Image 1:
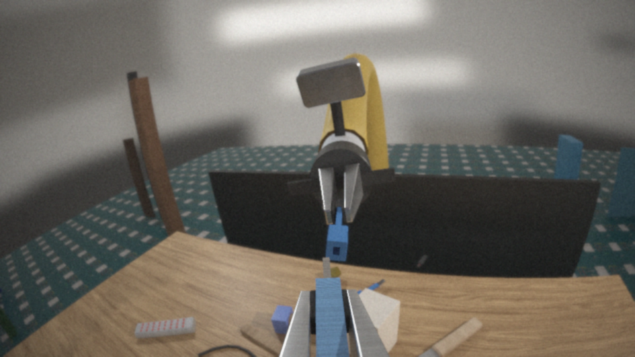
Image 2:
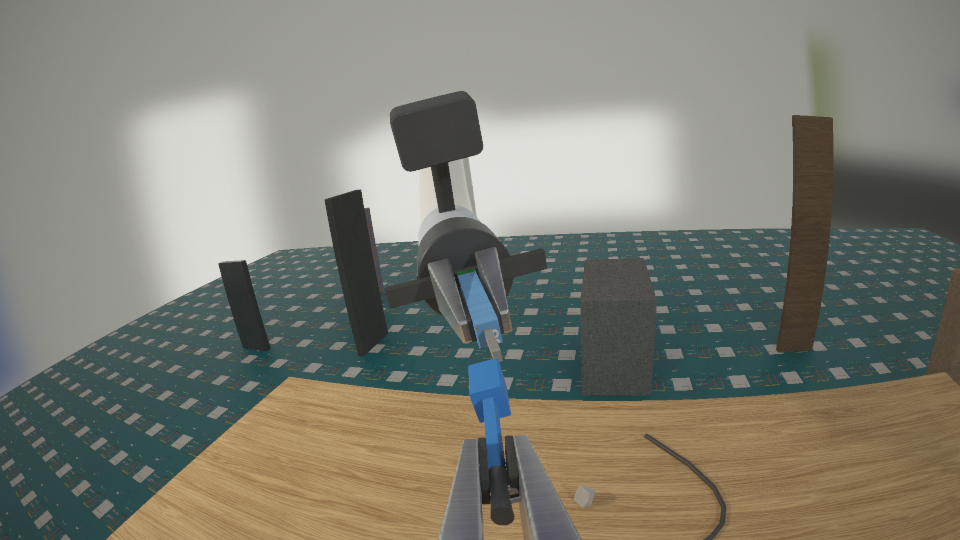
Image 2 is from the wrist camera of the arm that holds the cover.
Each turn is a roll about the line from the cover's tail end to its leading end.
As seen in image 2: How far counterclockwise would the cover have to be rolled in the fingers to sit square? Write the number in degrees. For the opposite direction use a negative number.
-13

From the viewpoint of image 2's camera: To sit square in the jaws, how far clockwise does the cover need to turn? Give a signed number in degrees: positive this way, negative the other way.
13
